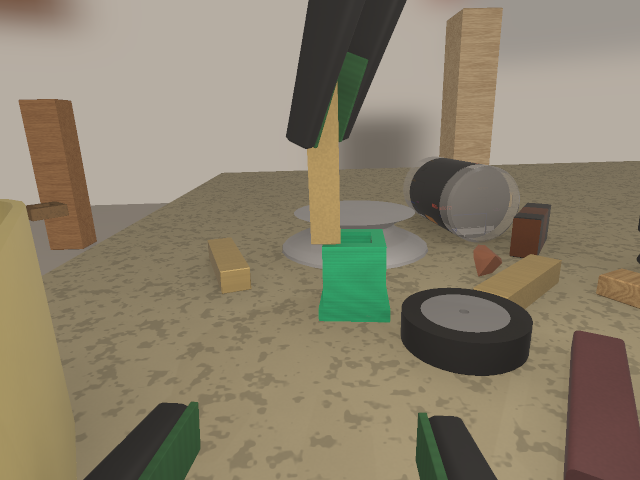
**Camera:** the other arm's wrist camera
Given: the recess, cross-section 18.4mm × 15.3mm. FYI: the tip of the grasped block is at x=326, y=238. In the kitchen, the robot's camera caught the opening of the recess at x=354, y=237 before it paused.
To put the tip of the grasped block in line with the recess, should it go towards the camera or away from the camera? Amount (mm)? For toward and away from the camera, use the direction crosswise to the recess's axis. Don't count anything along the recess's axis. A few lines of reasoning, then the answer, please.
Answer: Lower end at x=326, y=238, recess at x=354, y=237
Gap along the axis ≈ 1.5 mm
Pushed straight in, it lands at x=326, y=241
Its miss has a component of 4.1 px towards the camera
Scale that way ≈ 0.62 px/mm
Offset = 4.1 / 0.62 = 6.6 mm
Answer: 6.6 mm away
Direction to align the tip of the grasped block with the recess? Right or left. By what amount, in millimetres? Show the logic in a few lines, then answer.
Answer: Lower end at x=326, y=238, recess at x=354, y=237
Gap along the axis ≈ 1.5 mm
Pushed straight in, it lands at x=326, y=241
Its miss has a component of 28.0 px left
Scale that way ≈ 2.25 px/mm
Offset = 28.0 / 2.25 = 12.4 mm
Answer: 12.4 mm right
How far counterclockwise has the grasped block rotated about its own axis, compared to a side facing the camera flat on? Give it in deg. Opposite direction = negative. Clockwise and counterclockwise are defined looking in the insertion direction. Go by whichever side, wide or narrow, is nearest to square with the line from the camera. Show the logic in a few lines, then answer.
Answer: Across its lower end, its midline runs from x=313, y=238 to x=339, y=238
Square to the camera, that would run from x=313, y=239 to x=339, y=238
So it's rolled about 2° clockwise
Answer: -2
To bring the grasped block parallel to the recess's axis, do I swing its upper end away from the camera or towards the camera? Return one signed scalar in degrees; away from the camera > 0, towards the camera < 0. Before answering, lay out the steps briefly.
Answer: If it were straight, the grasped block would be seen about 74° from end-on
It's seen about 70° from end-on
Its upper end leans 74 - 70 = 4° towards the camera, so its lower end points away from the camera
Answer: 4
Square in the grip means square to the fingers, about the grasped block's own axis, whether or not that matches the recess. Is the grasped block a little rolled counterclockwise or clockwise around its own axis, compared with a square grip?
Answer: Counterclockwise
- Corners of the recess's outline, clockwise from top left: x=338, y=232, x=370, y=232, x=372, y=243, x=336, y=243
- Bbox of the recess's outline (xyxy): [336, 232, 372, 243]
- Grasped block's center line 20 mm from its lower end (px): x=324, y=193
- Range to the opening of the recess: 18.4 cm
